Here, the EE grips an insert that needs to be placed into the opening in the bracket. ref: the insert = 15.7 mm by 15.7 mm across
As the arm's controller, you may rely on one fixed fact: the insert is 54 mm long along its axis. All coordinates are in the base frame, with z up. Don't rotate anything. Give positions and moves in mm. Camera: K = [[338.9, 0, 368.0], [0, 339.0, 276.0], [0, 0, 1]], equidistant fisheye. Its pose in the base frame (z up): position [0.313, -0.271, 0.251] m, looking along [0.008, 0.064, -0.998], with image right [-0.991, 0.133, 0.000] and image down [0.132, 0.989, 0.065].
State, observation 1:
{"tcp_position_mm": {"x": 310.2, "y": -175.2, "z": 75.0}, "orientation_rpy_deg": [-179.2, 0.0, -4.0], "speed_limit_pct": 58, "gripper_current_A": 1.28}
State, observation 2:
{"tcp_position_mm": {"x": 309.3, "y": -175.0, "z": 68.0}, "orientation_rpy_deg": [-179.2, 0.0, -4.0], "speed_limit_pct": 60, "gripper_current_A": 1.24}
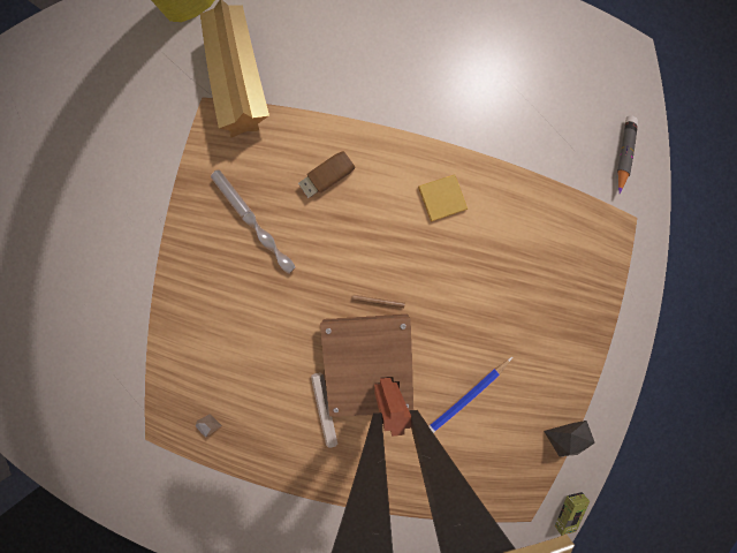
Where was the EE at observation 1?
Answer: {"x": 310.2, "y": -175.2, "z": 75.0}

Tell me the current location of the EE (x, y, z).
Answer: {"x": 309.3, "y": -175.0, "z": 68.0}

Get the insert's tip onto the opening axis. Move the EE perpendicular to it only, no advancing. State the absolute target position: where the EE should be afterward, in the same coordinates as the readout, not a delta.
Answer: {"x": 307.9, "y": -171.9, "z": 68.0}
